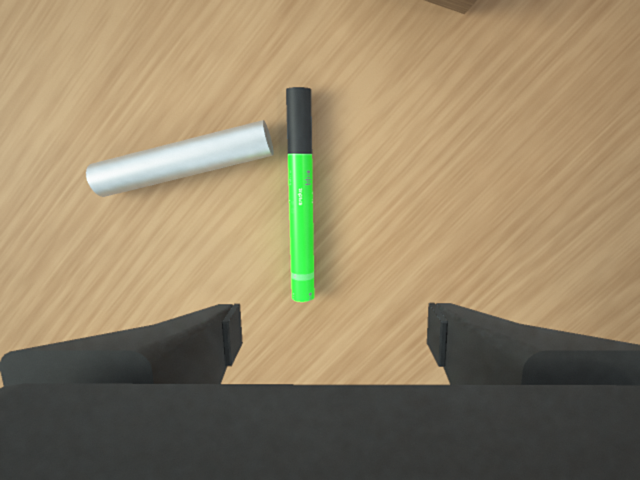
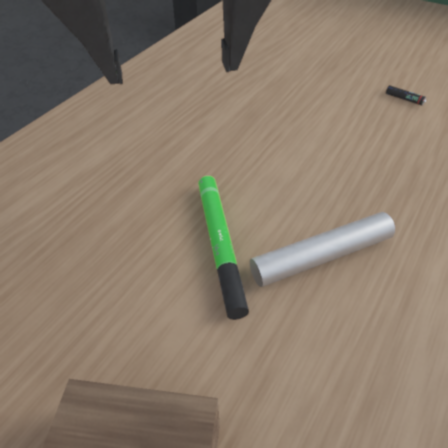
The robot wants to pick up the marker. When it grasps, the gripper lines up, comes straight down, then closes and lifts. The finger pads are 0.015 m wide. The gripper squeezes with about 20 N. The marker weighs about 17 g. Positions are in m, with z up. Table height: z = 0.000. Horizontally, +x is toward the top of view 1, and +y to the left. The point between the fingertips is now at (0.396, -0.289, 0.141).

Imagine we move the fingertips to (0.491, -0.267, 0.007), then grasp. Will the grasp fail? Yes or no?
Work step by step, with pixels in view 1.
Open fingertips: (250, 95) and (348, 93)
Their height above the table: 0.007 m
Way in: clear.
The fingers overlap it by 0.009 m from their tips.
Width at the pads: 0.015 m
Once gripped, the pads press on it head-on.
Weight: about 17 g
Center of mass: (301, 199), 0.066 m horizontally from the middle of where it's gripped
The pads can hold that.
Answer: No

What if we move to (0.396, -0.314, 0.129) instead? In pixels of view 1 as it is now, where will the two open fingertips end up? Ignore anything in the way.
(315, 310) and (486, 309)

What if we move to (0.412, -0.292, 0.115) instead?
(261, 259) and (418, 257)

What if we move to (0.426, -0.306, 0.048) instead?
(307, 203) and (418, 202)

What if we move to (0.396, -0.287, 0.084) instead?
(263, 273) and (392, 272)
